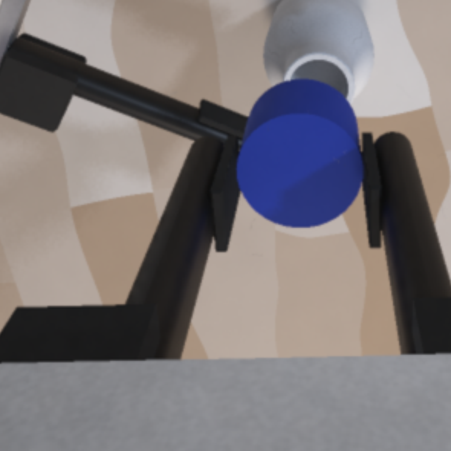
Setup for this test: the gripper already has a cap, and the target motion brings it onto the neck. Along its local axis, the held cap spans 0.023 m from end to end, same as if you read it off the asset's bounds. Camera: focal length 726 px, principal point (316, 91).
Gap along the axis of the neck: 4.13 cm
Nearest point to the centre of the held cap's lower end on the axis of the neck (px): (318, 135)
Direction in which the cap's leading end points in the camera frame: [0.00, -0.33, 0.94]
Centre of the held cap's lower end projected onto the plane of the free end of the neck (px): (305, 84)

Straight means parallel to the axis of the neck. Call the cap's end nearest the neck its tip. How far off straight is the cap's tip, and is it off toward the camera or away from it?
3°, toward the camera

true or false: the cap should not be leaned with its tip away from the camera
false
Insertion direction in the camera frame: [0.00, -0.28, 0.96]

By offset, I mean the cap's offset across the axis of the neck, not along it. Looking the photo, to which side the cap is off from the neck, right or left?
Left

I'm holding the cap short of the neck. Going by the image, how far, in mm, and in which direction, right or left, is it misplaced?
3.9 mm, left

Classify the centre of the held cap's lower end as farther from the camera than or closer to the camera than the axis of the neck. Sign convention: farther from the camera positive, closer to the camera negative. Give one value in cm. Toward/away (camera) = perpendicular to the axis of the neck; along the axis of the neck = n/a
-0.11

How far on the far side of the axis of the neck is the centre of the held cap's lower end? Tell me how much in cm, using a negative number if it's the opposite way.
-0.11
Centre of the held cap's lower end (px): (302, 130)
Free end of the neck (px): (318, 88)
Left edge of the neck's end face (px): (283, 87)
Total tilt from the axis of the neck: 3°
